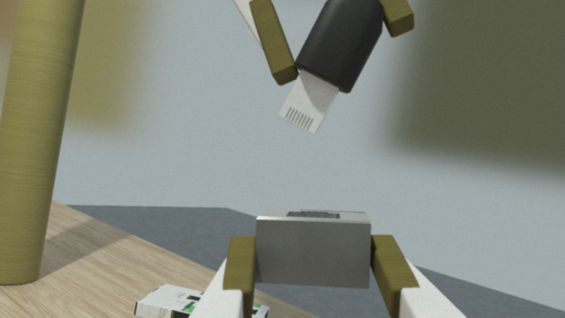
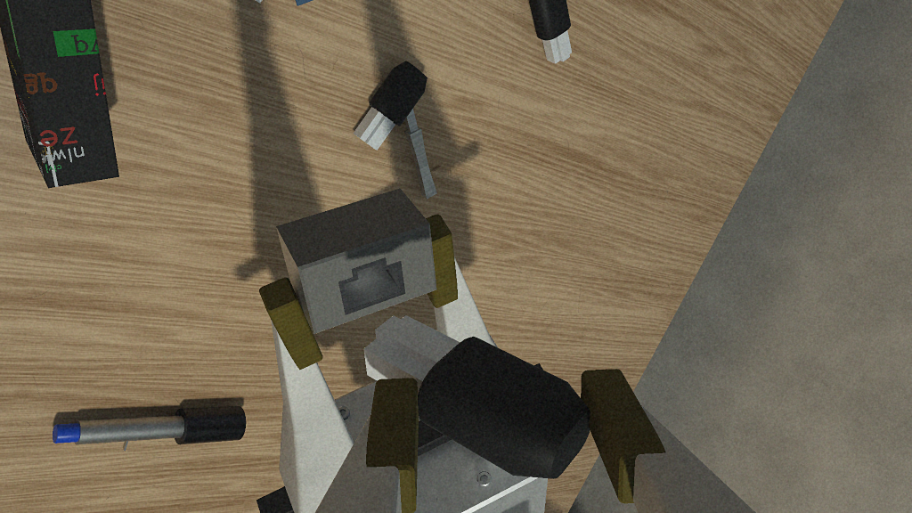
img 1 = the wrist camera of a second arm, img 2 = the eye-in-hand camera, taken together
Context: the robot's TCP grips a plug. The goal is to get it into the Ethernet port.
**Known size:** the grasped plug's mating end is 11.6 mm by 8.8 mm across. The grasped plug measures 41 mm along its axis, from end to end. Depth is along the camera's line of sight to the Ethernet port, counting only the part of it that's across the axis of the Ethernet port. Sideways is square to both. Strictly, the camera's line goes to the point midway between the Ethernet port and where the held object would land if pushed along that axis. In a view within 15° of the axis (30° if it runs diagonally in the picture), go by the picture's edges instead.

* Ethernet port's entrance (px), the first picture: [313, 215]
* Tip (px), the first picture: [296, 126]
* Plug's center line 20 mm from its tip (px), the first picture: [329, 64]
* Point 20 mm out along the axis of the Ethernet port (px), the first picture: [315, 142]
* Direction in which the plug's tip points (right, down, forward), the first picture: [-0.46, 0.88, 0.07]
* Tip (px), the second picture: [385, 344]
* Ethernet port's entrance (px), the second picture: [372, 287]
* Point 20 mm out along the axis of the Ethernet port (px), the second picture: [408, 343]
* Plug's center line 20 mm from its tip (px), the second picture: [470, 389]
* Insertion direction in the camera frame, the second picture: [-0.45, -0.52, 0.72]
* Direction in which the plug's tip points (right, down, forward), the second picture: [-0.80, -0.34, 0.50]
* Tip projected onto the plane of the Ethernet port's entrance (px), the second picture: [343, 273]
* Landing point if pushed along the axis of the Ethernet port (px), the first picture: [294, 211]

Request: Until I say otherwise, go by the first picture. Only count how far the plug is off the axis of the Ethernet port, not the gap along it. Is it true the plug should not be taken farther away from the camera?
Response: Yes

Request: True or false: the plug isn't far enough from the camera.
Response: False

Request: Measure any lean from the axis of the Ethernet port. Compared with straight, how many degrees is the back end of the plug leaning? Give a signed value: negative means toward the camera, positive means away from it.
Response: -2°

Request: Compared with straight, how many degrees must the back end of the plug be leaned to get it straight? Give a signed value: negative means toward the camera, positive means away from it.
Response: +2°

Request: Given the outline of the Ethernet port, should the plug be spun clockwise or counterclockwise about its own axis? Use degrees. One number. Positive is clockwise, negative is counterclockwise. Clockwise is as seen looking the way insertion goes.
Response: -3

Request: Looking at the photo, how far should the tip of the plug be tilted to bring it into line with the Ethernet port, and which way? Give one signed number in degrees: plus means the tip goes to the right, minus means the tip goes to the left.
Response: 26°

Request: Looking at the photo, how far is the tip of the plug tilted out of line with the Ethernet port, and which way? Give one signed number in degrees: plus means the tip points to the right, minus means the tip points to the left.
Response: -26°

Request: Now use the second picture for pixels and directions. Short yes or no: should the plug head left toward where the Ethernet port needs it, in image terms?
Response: No

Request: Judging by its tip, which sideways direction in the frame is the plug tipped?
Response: Left
